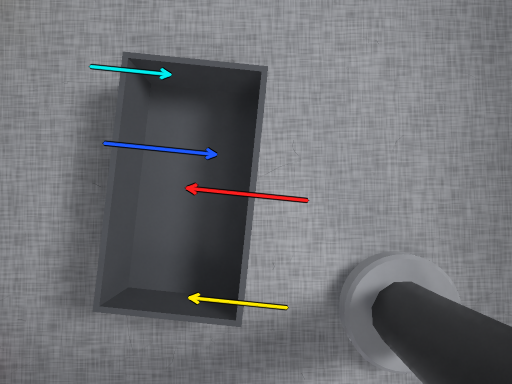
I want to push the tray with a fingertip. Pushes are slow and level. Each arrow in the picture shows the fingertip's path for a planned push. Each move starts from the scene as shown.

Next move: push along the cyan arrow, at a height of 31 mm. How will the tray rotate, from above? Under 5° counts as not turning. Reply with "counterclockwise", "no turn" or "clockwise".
clockwise

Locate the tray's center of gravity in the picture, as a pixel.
(191, 189)

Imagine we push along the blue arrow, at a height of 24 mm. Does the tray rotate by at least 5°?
Yes.
